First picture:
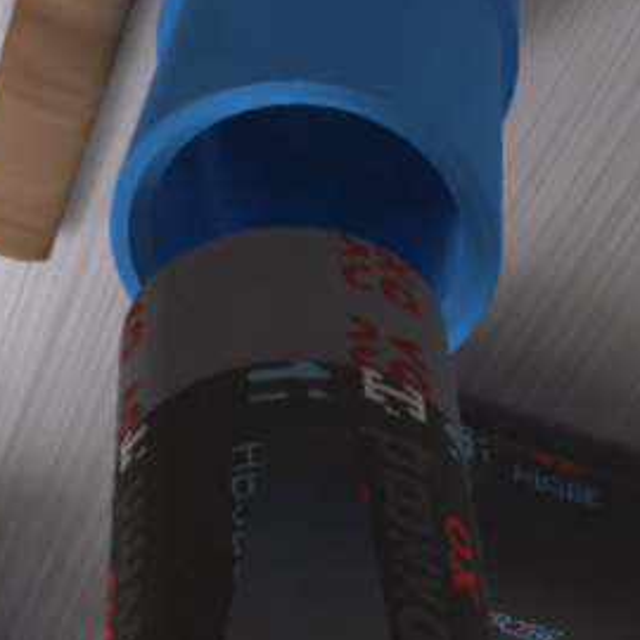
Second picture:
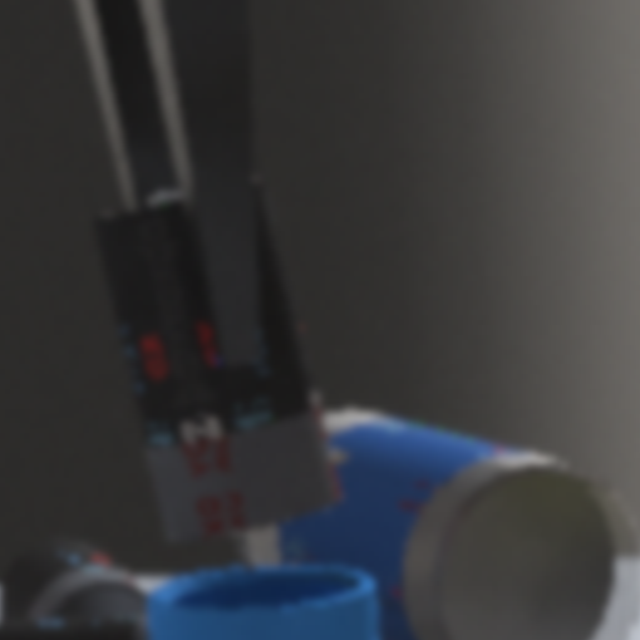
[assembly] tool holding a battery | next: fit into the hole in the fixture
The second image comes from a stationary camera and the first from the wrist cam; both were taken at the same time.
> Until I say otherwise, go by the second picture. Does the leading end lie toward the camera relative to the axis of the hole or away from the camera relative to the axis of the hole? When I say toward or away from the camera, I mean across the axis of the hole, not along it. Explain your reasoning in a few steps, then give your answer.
The second picture: leading end at (255, 520), hole at (260, 587)
The first picture: leading end at (283, 347), hole at (303, 251)
Let g be the gap along the axis, d the offset away from the second picture's camera, and s the offset to the right in the second picture
s ≈ -0.1 mm
In the second picture it looks 12.3 mm out along the axis: 0.98 g + 0.19 d = 12.3
In the first picture it looks 9.9 mm out along the axis: 0.59 g + 0.8 d - 0.1 s = 9.9
Solving: g = 11.8 mm, d = 3.6 mm
Answer: away
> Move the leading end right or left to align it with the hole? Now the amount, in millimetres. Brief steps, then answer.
Leading end at (255, 520), hole at (260, 587)
Gap along the axis ≈ 11.8 mm
Pushed straight in, it lands at (259, 584)
Its miss has a component of 0.6 px left
Scale that way ≈ 5.45 px/mm
Offset = 0.6 / 5.45 = 0.1 mm
Answer: right, 0.1 mm
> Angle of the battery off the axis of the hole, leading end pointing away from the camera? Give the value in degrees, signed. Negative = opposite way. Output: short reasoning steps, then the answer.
If it were straight, the battery would be seen about 80° from end-on
It's seen about 84° from end-on
Its rear end leans 84 - 80 = 4° away from the camera, so its leading end points toward the camera
Answer: -4
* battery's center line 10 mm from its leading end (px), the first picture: (287, 420)
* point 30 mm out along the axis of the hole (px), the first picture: (270, 442)
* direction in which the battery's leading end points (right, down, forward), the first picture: [-0.05, -0.69, 0.72]
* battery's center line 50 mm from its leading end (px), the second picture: (192, 256)
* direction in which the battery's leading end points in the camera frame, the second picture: [0.23, 0.97, 0.00]
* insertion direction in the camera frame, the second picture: [0.06, 1.00, 0.07]
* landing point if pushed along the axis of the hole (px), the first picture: (295, 278)
